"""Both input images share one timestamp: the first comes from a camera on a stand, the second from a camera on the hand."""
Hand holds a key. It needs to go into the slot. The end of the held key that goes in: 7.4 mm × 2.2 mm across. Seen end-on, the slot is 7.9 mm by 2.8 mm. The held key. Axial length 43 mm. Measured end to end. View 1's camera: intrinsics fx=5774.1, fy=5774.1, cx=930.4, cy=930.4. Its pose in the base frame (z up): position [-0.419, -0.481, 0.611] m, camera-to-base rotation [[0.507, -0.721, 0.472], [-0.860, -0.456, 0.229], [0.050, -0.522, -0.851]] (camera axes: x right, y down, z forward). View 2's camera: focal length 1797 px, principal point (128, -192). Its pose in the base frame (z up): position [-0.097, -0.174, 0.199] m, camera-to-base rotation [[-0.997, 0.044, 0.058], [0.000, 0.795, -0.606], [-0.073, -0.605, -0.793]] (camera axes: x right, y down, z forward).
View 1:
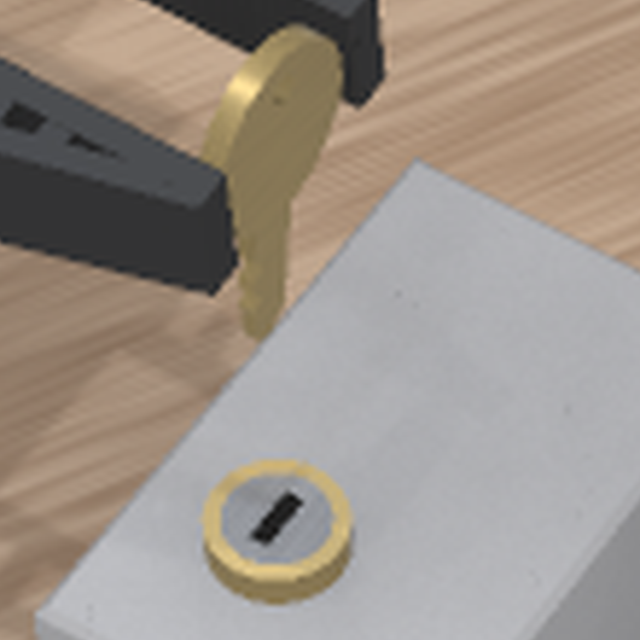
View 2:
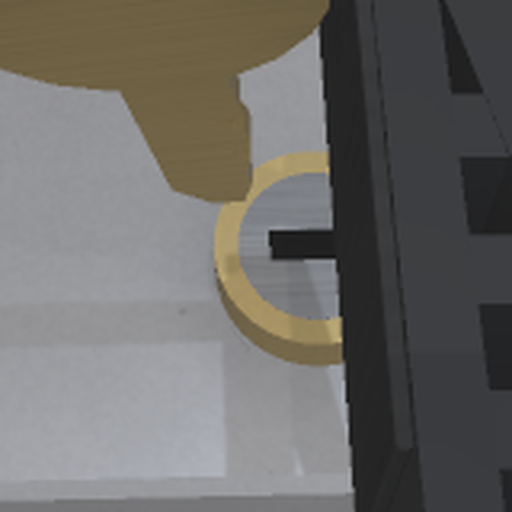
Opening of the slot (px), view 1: (276, 519)
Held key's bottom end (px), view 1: (258, 334)
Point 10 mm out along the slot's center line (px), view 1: (272, 469)
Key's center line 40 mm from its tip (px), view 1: (272, 72)
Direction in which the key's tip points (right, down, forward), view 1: [-0.13, 0.64, 0.76]
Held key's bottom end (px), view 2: (229, 188)
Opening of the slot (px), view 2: (316, 244)
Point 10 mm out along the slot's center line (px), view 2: (317, 193)
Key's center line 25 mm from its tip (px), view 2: (151, 21)
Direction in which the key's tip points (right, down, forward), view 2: [0.24, 0.58, 0.78]
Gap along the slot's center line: 23.9 mm
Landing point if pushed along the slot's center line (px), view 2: (237, 313)
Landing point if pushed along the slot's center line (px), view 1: (268, 457)
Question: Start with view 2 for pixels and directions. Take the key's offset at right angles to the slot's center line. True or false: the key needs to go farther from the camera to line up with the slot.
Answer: True
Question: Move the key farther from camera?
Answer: Yes
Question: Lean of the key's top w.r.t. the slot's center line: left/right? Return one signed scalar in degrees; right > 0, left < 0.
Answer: -10
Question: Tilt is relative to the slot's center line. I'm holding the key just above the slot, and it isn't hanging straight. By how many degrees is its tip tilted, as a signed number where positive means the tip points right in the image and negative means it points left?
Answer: 10°
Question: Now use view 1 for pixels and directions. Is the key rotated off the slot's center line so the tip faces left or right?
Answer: Left
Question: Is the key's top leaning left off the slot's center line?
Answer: No
